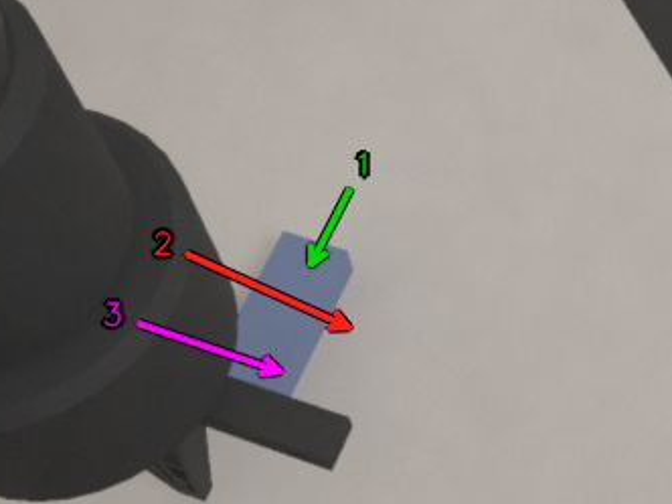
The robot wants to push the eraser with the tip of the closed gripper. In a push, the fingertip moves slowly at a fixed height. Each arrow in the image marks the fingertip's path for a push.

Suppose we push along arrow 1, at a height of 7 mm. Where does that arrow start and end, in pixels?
From [349, 190] to [310, 264]

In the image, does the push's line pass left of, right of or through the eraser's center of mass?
Through it

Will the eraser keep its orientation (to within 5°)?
Yes.
